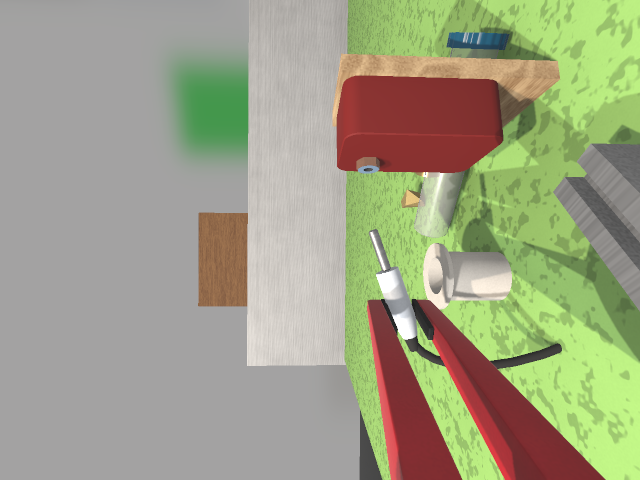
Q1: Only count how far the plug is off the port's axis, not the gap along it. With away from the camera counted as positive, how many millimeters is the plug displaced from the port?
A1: -5.2 mm
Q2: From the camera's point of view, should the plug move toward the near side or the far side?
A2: Toward the far side.
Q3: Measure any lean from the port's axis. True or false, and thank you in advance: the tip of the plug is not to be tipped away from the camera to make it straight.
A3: False
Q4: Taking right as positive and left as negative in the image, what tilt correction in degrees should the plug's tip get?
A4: 18°
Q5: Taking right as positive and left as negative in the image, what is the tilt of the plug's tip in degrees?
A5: -18°
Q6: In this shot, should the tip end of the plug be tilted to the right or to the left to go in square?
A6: It should be tilted to the right.
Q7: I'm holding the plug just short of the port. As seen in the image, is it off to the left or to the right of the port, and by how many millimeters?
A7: To the right, 1.1 mm
